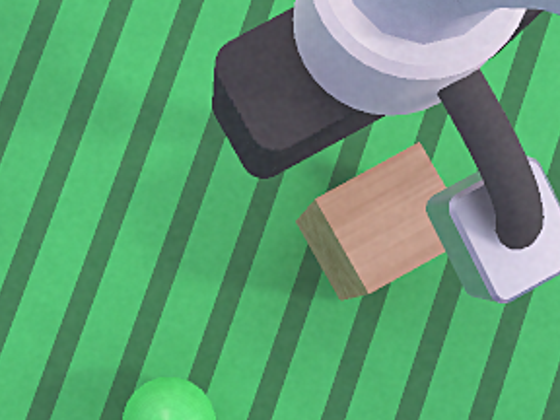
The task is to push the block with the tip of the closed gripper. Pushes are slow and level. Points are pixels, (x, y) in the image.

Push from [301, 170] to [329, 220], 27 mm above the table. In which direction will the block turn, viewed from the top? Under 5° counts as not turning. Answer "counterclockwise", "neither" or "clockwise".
counterclockwise

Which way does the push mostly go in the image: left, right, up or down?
down
